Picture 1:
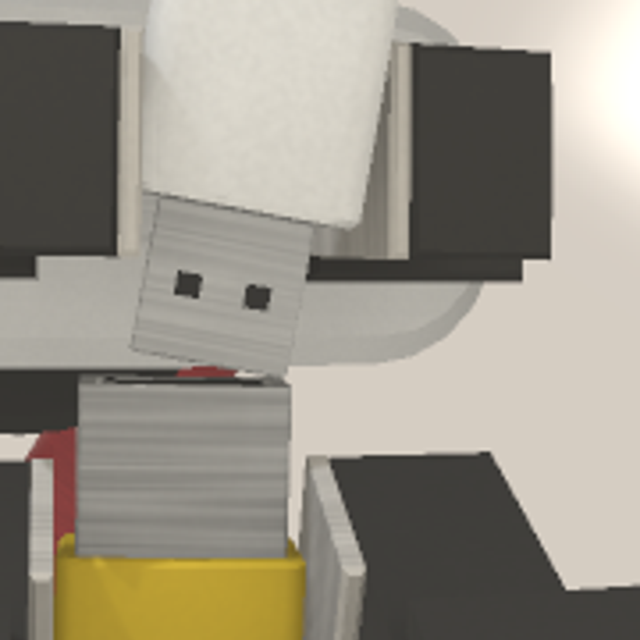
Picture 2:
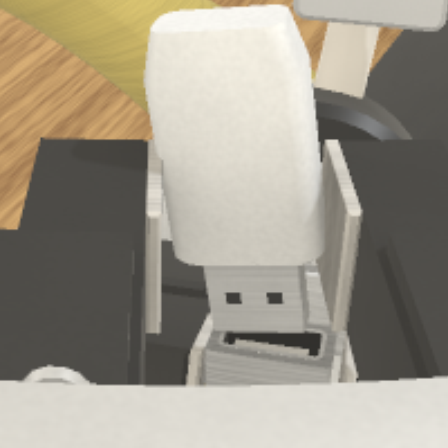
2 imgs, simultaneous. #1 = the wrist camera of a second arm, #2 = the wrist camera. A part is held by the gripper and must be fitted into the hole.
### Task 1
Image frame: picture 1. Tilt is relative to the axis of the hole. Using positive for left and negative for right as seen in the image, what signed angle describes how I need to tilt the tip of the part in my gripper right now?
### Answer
-9.8°

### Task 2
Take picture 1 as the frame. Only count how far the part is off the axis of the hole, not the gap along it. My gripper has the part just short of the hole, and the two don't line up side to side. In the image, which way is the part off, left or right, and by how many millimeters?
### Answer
Right, 1.8 mm

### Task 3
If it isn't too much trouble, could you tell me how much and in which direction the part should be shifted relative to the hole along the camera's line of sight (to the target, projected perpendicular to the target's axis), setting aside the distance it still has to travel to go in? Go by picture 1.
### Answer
0.9 mm away from the camera

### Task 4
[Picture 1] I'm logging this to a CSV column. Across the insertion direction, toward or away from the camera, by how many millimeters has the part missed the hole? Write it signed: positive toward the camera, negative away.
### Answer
0.9

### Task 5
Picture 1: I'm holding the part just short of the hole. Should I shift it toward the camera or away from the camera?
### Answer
I should shift it away from the camera.
